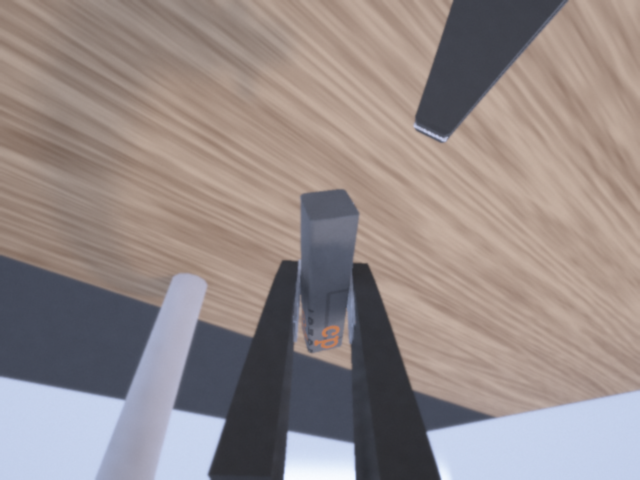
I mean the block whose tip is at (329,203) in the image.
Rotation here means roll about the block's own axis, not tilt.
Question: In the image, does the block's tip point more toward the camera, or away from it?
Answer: toward
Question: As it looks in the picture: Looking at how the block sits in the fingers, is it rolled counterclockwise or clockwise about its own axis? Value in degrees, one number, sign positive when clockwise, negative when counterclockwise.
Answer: -16
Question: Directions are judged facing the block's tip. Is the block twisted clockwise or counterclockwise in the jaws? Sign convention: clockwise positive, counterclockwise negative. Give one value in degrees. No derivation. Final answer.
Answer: -16
